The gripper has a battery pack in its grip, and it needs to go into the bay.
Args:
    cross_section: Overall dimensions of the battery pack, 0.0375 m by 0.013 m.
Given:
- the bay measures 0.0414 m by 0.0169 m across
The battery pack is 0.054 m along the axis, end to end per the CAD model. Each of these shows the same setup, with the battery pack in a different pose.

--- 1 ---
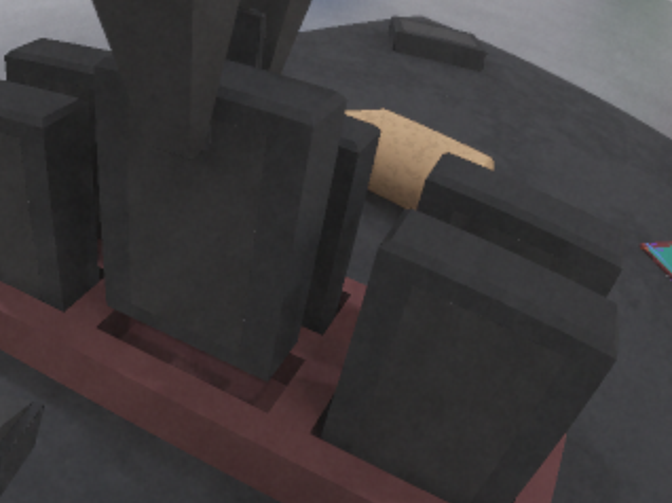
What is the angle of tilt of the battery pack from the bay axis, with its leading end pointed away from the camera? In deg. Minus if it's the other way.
0
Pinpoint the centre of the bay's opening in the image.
x=199, y=343
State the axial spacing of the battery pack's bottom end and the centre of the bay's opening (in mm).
5

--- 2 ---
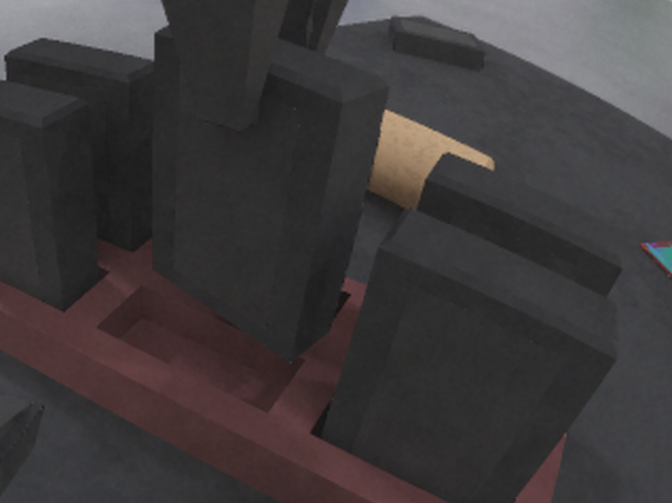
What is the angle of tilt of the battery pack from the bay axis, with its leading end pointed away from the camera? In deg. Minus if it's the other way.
0
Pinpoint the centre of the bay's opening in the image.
x=199, y=343
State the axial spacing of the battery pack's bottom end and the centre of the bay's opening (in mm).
8

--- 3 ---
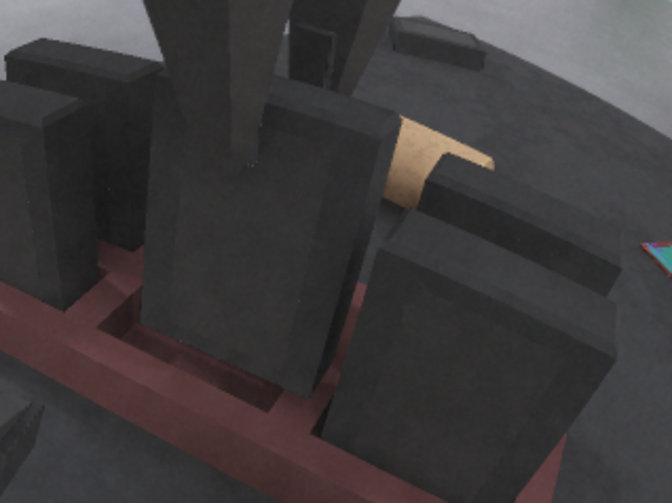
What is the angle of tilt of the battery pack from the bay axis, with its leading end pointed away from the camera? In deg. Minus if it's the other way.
-5
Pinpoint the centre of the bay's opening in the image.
x=199, y=343
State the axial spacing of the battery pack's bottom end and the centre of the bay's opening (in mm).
2

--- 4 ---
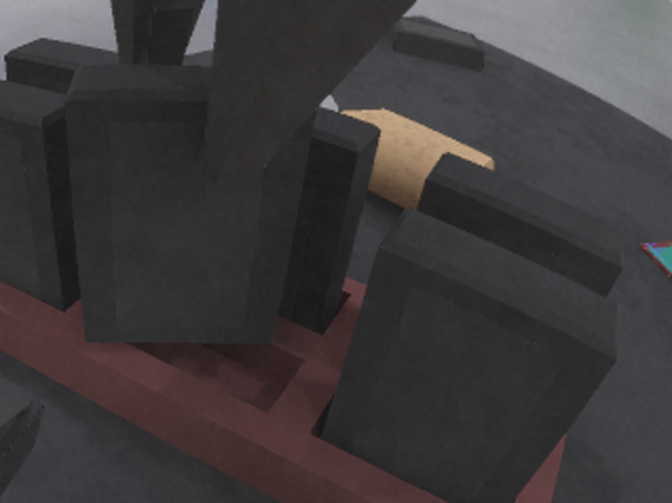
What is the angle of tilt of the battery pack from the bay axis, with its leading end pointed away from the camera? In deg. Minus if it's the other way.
1
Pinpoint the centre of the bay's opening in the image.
x=199, y=343
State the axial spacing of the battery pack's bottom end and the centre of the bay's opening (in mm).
2

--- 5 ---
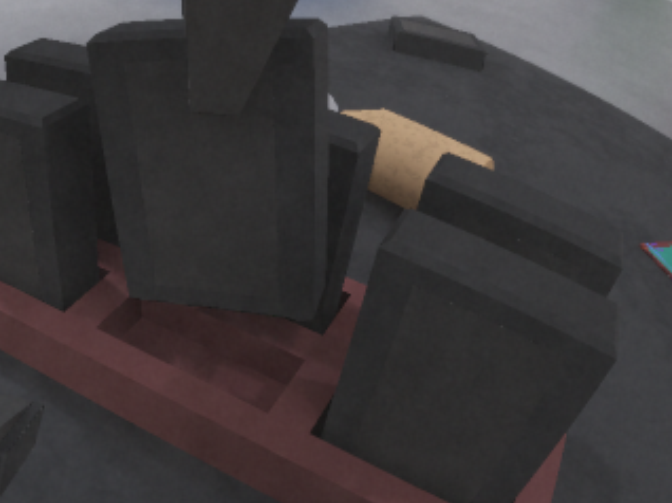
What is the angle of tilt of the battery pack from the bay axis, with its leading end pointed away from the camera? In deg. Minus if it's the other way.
-7
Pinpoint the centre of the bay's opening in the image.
x=199, y=343
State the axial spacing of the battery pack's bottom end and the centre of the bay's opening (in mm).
10

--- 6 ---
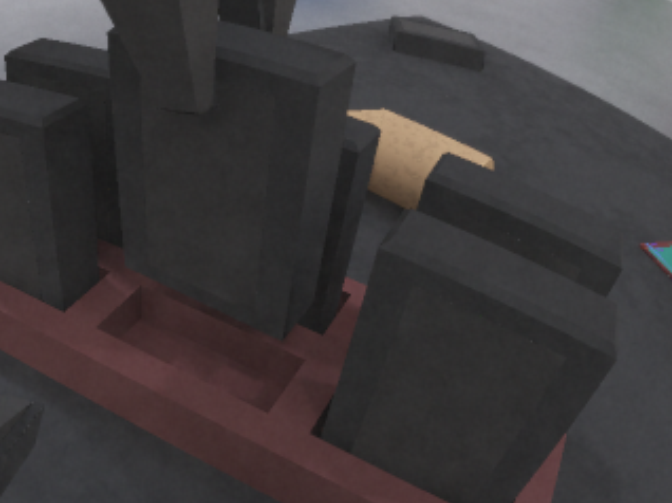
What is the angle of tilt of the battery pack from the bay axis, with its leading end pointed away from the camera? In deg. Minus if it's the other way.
3
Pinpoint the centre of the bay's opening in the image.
x=199, y=343
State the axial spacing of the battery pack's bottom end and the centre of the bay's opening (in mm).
9
